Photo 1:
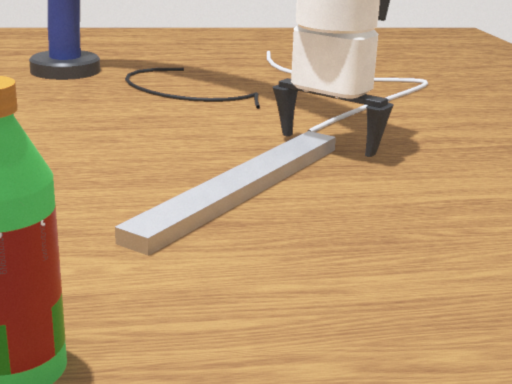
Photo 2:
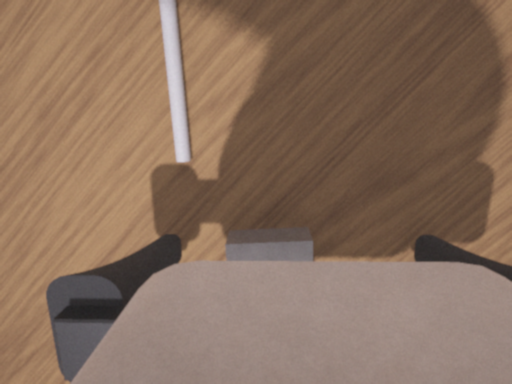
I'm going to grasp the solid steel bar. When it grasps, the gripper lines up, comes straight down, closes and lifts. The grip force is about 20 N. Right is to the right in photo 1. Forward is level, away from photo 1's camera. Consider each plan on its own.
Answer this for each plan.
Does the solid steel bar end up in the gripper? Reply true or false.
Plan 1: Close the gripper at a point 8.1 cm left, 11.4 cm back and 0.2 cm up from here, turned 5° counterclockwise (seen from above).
true
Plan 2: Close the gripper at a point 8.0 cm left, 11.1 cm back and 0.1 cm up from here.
true
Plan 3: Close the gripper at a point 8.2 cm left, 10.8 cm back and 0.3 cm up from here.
true
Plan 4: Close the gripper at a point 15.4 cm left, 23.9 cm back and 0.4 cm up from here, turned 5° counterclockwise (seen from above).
false
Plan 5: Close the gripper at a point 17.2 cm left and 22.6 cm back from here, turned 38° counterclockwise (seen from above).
false
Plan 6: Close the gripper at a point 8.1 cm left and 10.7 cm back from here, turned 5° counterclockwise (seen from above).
true
